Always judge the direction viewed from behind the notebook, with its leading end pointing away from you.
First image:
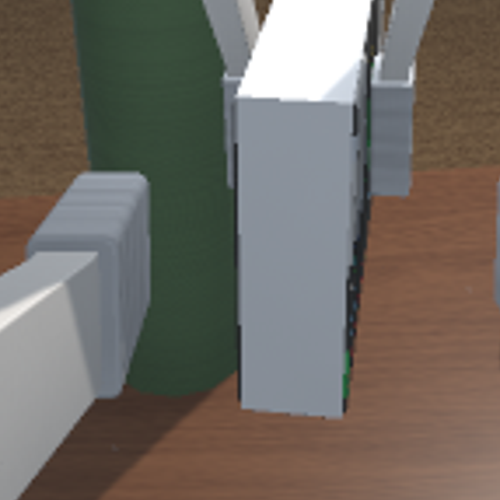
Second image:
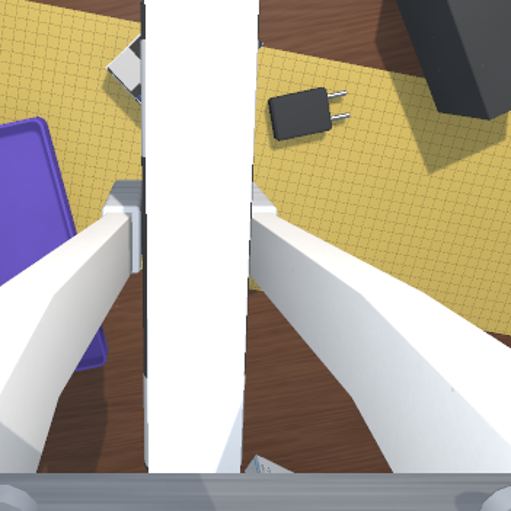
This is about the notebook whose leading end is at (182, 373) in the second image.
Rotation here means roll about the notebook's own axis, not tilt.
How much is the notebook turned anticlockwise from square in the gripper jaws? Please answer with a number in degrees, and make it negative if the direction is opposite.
2
